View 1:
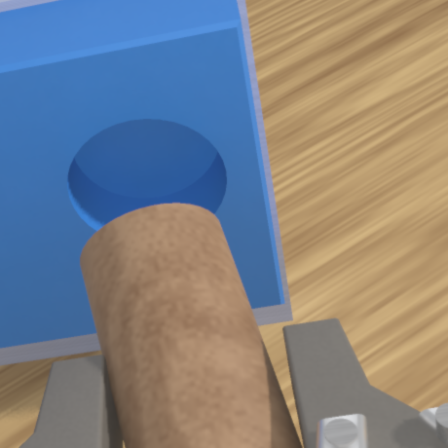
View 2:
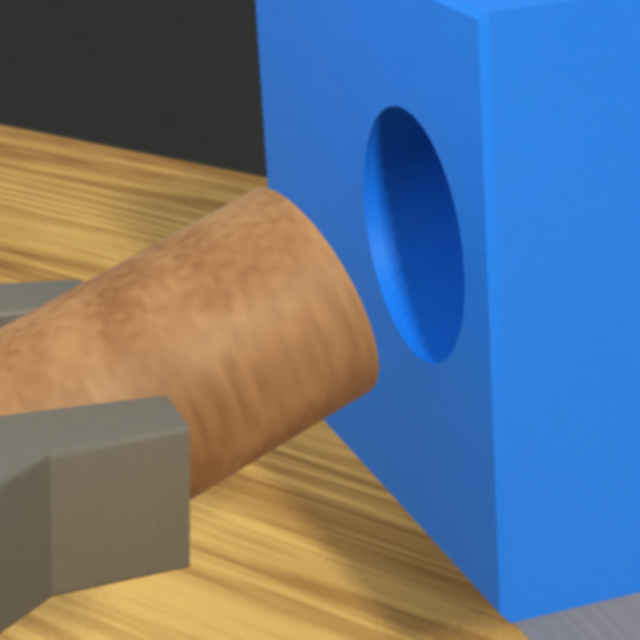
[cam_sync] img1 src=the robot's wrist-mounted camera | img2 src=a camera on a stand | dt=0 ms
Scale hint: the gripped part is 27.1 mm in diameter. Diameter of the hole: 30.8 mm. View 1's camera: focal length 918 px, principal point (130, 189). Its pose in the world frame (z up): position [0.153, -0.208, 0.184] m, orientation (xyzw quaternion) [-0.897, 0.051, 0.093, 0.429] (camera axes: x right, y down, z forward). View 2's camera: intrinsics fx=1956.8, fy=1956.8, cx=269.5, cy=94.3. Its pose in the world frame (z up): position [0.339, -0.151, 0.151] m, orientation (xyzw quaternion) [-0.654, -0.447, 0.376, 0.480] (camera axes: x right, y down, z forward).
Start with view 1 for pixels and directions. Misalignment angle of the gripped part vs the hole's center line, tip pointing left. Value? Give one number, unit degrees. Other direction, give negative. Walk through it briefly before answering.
Tip at (151, 248)
30 mm back along its center line: (196, 395)
If it were straight, that would be at (157, 376)
The difference has a component of 39.1 px right
At about 6.15 px/mm, that's 39.1 / 6.15 = 6.4 mm
Its back end leans asin(6.4 / 30) = 12° that way, so its tip points left
Answer: 12

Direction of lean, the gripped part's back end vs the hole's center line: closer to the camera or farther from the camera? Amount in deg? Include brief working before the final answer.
If it were straight, the gripped part would be seen about 43° from end-on
It's seen about 58° from end-on
Its back end leans 58 - 43 = 15° farther from the camera, so its tip points closer to the camera
Answer: 15° farther

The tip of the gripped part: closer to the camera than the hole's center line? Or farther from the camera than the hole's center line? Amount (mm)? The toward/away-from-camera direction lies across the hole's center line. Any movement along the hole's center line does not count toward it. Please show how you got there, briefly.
View 1: tip at (151, 248), hole at (147, 184)
View 2: tip at (310, 290), hole at (411, 234)
Let g be the gap along the axis, d the offset away from view 1's camera, and s the offset to the right in view 1
s ≈ 0.3 mm
In view 1 it looks 11.8 mm out along the axis: 0.62 g + 0.78 d = 11.8
In view 2 it looks 12.8 mm out along the axis: 0.94 g + 0.17 d - 0.3 s = 12.8
Solving: g = 12.8 mm, d = 4.9 mm
Answer: 4.9 mm farther
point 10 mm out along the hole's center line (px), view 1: (148, 218)
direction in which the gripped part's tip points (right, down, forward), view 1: [-0.23, -0.77, 0.59]
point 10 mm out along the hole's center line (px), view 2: (331, 248)
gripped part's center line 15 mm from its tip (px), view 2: (202, 352)
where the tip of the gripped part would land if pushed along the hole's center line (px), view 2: (411, 272)
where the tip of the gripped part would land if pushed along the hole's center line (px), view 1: (149, 204)

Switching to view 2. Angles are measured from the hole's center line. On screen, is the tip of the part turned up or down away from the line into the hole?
up
